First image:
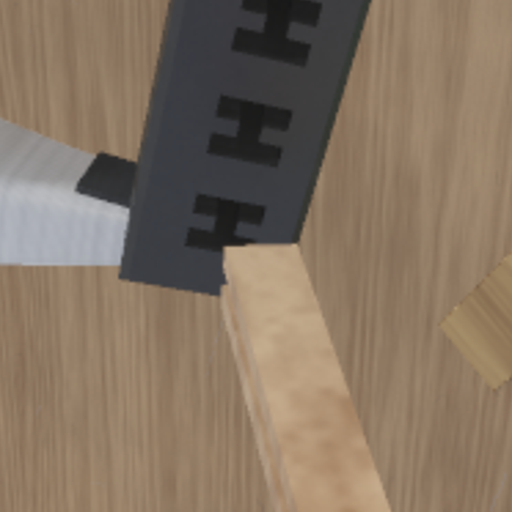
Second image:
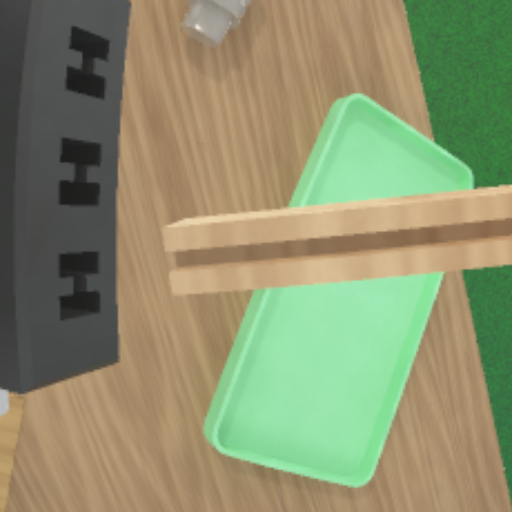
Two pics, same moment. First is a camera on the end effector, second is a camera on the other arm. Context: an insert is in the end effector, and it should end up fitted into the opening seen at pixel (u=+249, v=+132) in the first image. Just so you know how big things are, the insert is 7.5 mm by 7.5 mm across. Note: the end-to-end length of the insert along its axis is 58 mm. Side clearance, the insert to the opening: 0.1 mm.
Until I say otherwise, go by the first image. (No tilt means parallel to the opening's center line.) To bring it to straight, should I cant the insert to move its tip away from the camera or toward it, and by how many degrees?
Tip toward the camera, 5°
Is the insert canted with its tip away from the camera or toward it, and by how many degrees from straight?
Tip away from the camera, 5°
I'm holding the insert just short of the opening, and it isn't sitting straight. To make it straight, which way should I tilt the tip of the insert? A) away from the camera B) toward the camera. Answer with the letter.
B
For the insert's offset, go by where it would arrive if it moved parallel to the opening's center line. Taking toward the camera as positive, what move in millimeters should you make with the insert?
10 mm
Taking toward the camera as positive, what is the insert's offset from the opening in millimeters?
-10 mm
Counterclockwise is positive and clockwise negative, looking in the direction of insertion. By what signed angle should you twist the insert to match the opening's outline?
-8°
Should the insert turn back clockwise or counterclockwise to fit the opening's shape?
clockwise
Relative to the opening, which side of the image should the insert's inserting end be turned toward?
Right
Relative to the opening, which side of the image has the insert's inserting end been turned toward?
Left
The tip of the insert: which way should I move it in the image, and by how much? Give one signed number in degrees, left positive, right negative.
-11°
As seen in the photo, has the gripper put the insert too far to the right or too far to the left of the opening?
It has put it too far to the right.
